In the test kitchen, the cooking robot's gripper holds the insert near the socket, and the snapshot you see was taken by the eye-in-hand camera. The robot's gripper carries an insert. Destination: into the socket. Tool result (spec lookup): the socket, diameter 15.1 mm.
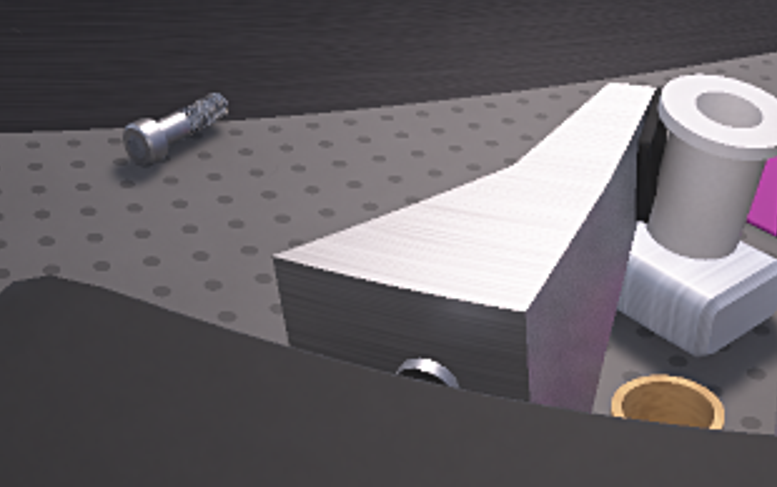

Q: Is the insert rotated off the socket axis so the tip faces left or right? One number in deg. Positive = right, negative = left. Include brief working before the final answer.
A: Tip at (692, 230)
20 mm back along its center line: (727, 116)
If it were straight, that would be at (710, 107)
The difference has a component of 17.8 px right
At about 7.29 px/mm, that's 17.8 / 7.29 = 2.4 mm
Its tail end leans asin(2.4 / 20) = 7° that way, so its tip points left
=> -7
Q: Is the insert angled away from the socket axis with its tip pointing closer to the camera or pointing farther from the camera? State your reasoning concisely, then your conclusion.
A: If it were straight, the insert would be seen about 60° from end-on
It's seen about 55° from end-on
Its tail end leans 60 - 55 = 5° closer to the camera, so its tip points farther from the camera
=> Farther
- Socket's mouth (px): (668, 409)
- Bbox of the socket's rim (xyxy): [621, 381, 714, 439]
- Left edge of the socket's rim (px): (621, 402)
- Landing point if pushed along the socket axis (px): (664, 413)
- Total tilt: 9 degrees
